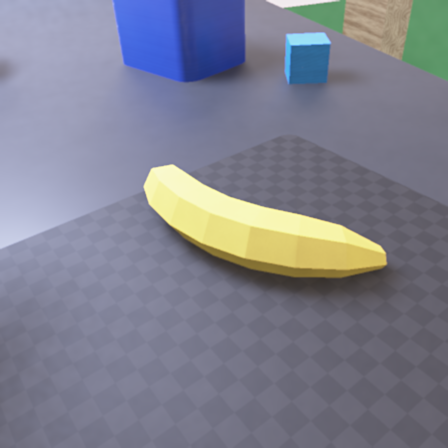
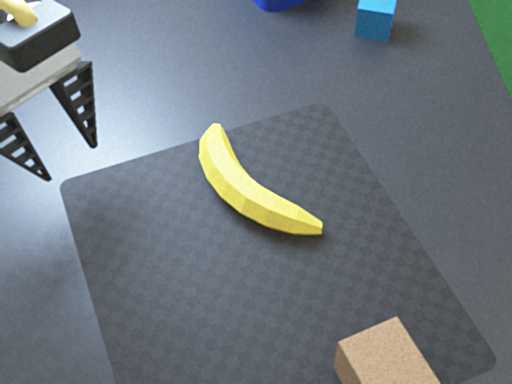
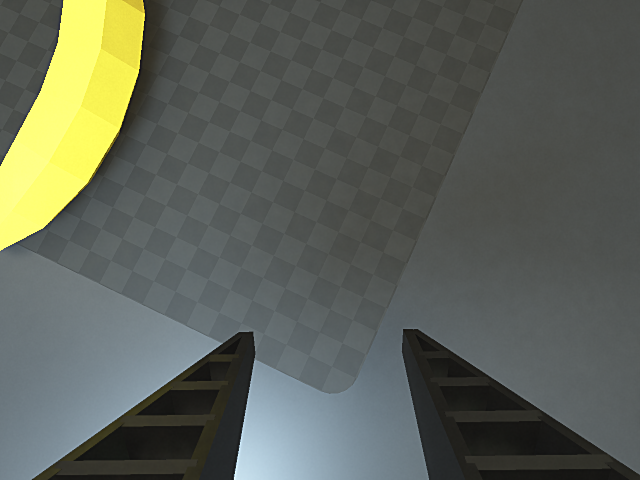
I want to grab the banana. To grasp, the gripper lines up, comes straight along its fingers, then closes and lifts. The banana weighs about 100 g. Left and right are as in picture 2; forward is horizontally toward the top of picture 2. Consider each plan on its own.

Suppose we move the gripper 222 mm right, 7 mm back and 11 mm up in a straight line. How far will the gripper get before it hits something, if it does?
All the way

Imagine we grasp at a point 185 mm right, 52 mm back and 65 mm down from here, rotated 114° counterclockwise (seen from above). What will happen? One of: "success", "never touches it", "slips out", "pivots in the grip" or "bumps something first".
bumps something first

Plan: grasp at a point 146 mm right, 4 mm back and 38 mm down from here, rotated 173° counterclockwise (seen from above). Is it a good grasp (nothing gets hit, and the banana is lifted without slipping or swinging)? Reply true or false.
true

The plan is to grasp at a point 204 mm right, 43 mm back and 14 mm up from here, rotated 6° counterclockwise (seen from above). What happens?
The fingers miss it, and close on air.

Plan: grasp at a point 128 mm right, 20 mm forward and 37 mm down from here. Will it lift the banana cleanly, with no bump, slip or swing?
No

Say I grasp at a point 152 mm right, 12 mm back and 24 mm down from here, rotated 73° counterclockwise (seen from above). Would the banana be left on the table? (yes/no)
yes

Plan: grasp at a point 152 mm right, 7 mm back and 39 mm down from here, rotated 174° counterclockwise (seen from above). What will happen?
It's held firmly, and lifts cleanly.

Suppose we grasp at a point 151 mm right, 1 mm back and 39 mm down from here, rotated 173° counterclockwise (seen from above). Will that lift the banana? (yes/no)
yes

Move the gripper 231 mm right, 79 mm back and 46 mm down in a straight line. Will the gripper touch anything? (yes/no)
yes

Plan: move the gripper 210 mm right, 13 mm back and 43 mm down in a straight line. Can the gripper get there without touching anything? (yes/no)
no
